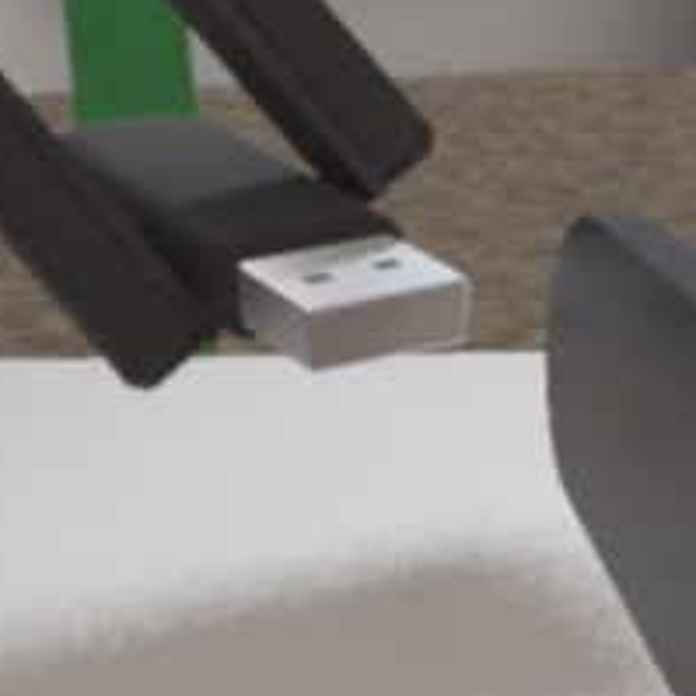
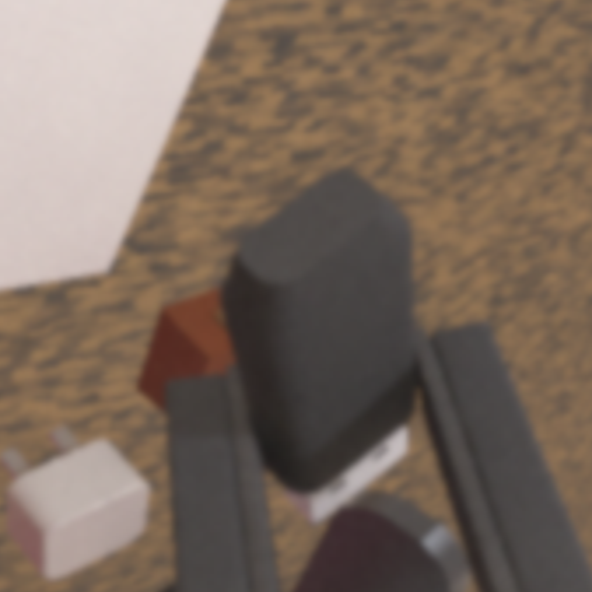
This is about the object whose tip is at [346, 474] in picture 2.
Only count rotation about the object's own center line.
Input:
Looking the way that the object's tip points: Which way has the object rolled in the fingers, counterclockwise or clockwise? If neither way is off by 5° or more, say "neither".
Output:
Counterclockwise
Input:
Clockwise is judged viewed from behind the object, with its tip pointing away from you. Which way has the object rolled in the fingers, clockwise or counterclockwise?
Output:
Counterclockwise
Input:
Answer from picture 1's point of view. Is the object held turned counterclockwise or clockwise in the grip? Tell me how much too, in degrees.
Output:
30.7° clockwise
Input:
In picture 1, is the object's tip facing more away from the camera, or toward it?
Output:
Toward
